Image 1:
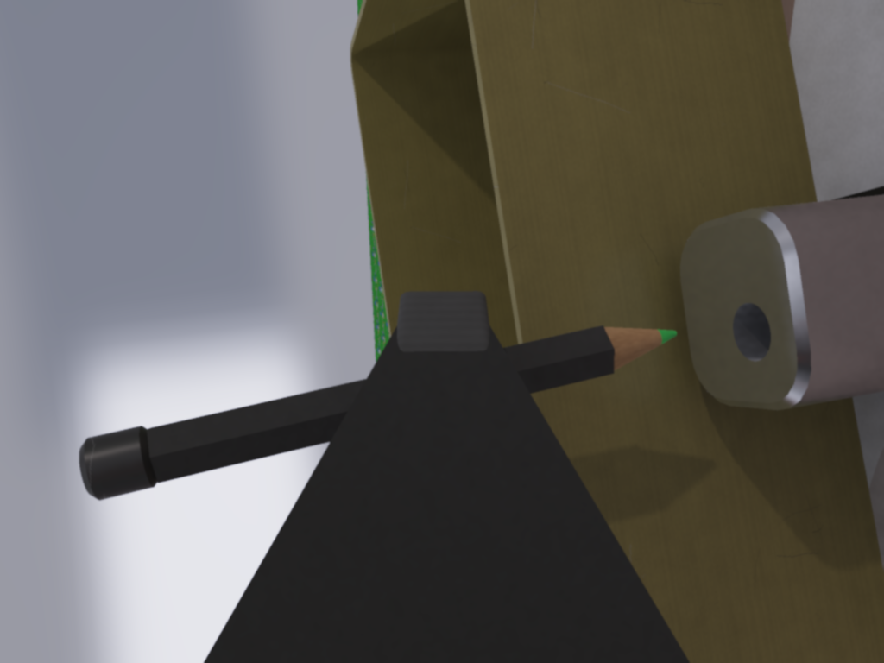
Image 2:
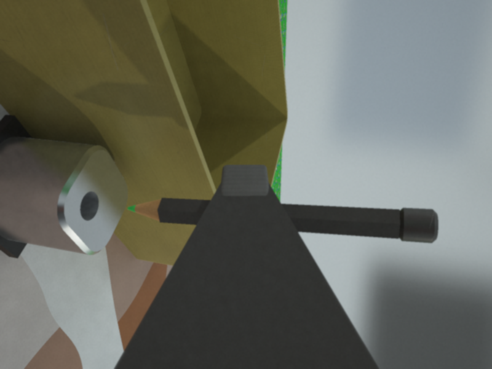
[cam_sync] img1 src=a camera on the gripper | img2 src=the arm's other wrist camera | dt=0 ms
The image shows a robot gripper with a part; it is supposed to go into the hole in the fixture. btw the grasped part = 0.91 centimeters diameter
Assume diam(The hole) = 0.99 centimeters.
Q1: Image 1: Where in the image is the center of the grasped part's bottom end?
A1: (675, 333)

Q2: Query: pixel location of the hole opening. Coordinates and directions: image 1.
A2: (751, 332)

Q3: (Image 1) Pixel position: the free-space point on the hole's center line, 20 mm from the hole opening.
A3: (644, 348)

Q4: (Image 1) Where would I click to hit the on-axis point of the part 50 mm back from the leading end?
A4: (384, 401)

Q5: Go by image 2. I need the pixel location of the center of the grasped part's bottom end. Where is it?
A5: (128, 208)

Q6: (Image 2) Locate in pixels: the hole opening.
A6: (89, 206)

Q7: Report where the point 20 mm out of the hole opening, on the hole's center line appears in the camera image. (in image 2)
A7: (143, 214)

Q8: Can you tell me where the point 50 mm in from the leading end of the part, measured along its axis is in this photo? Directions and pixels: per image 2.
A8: (275, 216)

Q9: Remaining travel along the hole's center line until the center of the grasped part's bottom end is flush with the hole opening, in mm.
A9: 12.8 mm

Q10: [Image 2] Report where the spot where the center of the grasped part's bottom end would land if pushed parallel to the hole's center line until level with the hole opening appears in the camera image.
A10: (94, 203)

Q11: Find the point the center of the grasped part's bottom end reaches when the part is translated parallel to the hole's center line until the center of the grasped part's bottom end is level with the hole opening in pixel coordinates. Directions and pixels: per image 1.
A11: (741, 323)

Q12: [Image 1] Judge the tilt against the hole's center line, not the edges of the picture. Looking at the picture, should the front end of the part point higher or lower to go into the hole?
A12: lower

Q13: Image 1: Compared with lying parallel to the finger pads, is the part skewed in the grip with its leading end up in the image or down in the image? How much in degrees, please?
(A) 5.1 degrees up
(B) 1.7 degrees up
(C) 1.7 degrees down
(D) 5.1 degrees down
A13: A

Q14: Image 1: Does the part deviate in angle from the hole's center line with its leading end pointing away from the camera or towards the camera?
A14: towards

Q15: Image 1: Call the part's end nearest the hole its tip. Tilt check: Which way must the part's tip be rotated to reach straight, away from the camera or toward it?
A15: The tip must be rotated 2.7° away from the camera.

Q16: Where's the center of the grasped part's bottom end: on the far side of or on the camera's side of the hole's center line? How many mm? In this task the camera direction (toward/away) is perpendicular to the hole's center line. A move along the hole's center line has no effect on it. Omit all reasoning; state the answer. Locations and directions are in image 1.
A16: far side, 2.1 mm

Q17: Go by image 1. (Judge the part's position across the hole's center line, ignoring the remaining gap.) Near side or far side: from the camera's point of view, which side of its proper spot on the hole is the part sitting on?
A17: Far side

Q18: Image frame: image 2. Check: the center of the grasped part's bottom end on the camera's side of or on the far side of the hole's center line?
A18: far side

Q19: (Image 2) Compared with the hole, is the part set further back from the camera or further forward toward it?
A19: Further back
